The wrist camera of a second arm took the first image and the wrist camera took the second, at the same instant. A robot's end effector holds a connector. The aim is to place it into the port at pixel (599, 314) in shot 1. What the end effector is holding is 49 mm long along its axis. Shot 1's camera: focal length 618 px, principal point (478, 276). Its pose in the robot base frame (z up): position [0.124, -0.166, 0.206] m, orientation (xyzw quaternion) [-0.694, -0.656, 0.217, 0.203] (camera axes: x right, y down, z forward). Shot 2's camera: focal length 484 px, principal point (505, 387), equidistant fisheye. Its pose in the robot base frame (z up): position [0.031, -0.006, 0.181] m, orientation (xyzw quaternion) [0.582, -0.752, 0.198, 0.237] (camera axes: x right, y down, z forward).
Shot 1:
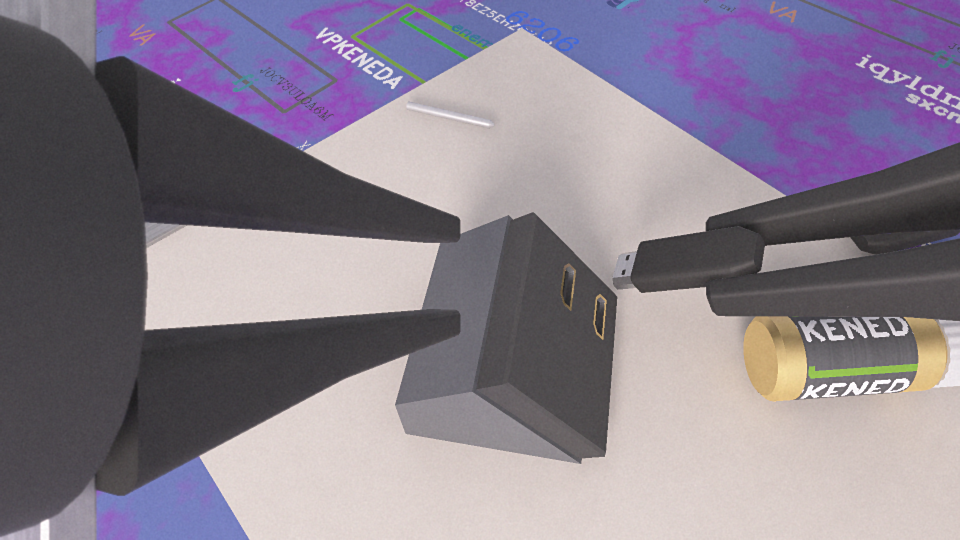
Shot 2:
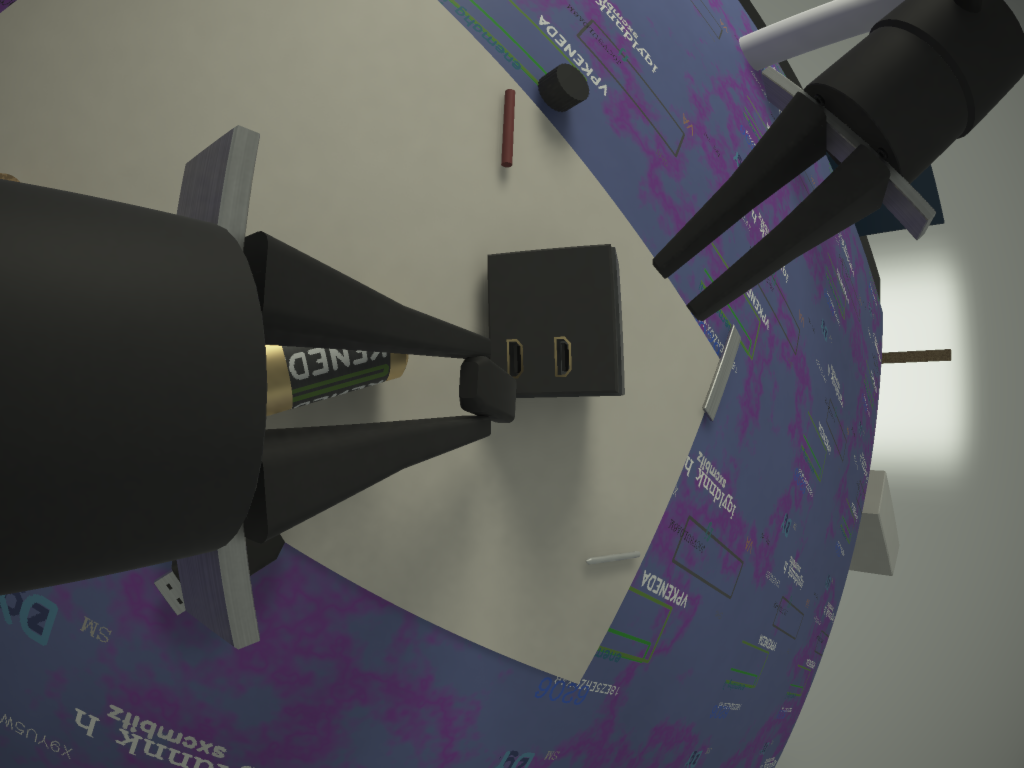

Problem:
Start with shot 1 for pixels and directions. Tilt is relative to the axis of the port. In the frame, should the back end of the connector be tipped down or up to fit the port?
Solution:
up
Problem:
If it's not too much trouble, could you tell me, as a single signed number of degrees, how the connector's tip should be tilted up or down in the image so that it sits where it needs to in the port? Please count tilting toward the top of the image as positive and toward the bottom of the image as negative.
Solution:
-7.6°
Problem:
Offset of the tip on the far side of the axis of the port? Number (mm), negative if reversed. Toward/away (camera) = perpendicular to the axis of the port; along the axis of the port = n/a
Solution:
12.1
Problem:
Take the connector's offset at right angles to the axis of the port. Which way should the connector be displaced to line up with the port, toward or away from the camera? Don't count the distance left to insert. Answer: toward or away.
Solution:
toward
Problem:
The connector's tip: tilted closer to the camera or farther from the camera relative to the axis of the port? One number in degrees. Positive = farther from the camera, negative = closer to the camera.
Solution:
6.8
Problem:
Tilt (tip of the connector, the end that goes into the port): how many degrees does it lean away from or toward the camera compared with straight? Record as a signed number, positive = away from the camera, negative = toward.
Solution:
6.8°
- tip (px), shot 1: (618, 269)
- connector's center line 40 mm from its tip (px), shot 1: (729, 256)
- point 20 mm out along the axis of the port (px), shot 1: (653, 302)
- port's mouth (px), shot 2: (515, 358)
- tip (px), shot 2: (510, 403)
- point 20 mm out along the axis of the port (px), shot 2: (501, 355)
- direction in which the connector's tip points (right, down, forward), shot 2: [0.27, 0.18, 0.95]
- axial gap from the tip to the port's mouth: 5.4 mm
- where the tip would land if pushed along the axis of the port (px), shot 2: (513, 402)
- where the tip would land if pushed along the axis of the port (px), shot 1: (604, 273)
